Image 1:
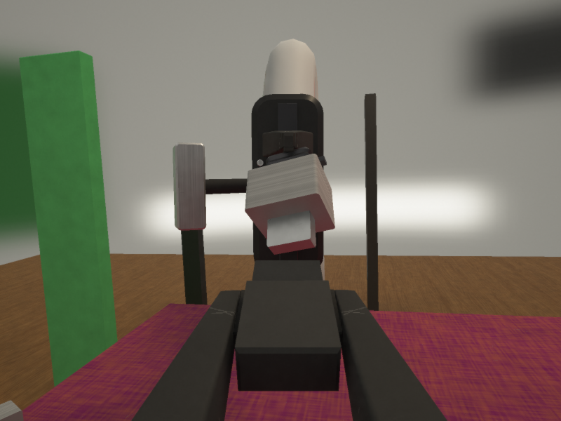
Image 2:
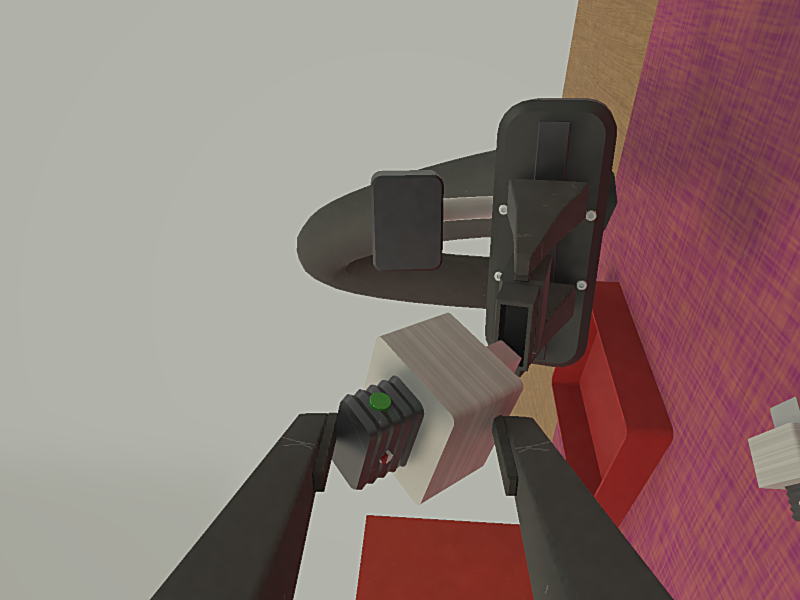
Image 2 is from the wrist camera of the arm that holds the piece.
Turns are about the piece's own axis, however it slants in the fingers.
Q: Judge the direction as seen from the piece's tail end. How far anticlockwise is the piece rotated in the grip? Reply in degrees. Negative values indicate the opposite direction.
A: -20

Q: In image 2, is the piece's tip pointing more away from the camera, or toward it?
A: Away
